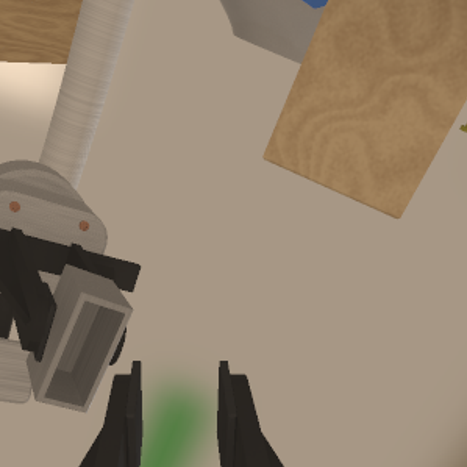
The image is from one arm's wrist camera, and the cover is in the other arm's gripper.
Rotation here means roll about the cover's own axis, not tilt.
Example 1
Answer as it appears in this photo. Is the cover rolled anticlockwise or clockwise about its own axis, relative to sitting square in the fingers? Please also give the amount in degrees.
6° clockwise
